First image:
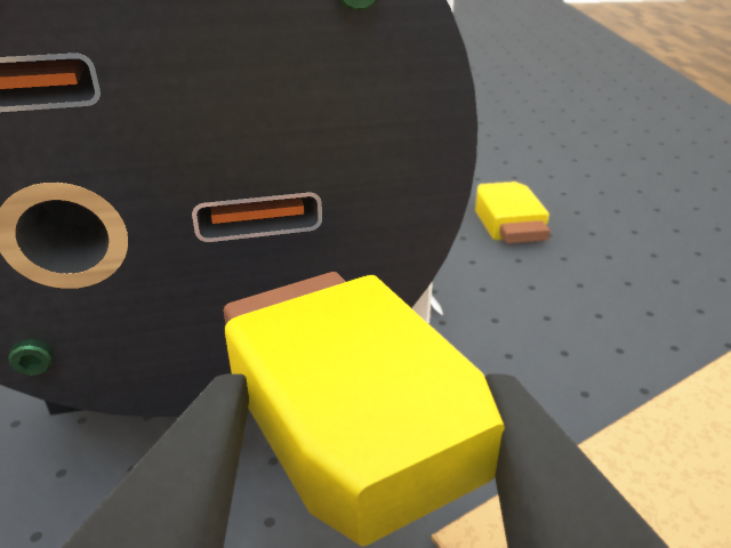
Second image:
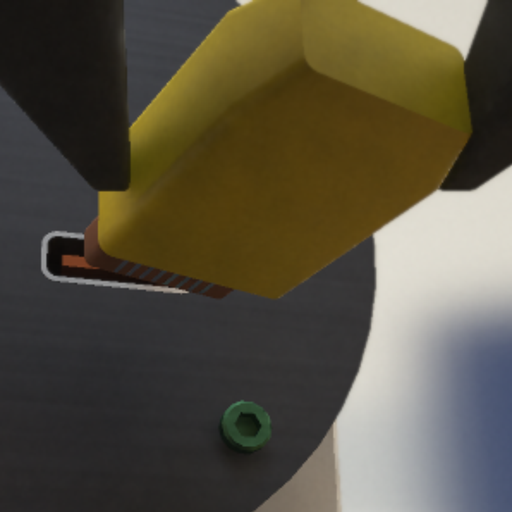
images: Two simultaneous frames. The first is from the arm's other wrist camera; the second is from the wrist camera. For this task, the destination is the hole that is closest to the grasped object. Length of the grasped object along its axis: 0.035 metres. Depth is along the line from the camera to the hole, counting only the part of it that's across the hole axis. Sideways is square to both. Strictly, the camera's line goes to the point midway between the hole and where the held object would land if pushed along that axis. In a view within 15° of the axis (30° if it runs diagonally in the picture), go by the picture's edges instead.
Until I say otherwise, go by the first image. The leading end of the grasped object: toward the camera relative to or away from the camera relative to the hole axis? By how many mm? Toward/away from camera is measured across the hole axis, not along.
6.3 mm away
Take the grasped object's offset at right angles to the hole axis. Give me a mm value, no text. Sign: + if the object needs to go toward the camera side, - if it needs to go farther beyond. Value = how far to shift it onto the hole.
6.3
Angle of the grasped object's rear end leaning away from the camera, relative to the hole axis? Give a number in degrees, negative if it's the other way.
-1
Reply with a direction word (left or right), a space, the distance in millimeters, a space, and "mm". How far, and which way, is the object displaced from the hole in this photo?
right 1.2 mm
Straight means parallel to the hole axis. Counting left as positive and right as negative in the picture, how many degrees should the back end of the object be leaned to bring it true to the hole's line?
17°
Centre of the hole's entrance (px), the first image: (258, 217)
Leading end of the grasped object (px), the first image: (283, 299)
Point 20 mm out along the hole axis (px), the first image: (273, 297)
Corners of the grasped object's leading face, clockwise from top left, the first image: (221, 304), (337, 269), (338, 296), (226, 332)
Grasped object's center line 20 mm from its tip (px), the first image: (354, 387)
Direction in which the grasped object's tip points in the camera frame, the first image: [-0.49, -0.46, 0.74]
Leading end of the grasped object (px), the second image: (156, 264)
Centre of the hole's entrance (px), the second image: (119, 262)
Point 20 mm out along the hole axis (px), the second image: (156, 171)
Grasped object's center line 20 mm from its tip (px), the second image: (268, 165)
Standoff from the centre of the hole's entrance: 12.4 mm
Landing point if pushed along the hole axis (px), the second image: (133, 312)
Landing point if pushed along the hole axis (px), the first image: (273, 252)
